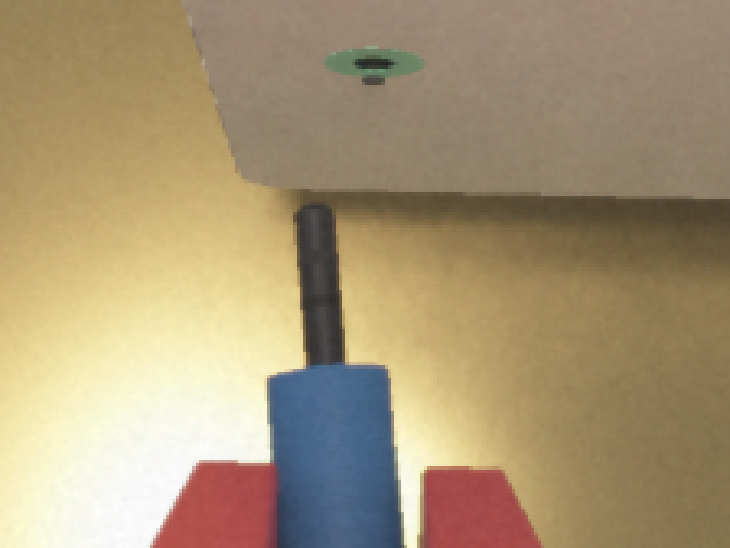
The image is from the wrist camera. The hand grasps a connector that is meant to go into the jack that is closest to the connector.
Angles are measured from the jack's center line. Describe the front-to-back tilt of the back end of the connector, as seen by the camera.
Leaning toward the camera
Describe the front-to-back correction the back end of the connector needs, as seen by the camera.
Leaning away from the camera
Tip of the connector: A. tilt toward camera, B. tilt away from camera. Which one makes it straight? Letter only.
A
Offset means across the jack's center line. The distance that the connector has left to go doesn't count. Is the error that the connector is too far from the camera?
No
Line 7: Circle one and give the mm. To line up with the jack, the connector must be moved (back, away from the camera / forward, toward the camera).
Back, away from the camera, 2 mm
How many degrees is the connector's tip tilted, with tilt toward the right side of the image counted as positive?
-6.1°
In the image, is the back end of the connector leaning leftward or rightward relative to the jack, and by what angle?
Rightward, 6.1°
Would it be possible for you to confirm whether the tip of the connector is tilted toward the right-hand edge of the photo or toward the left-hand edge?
It is tilted toward the left-hand edge.
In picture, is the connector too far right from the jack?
No
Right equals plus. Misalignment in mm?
-5 mm
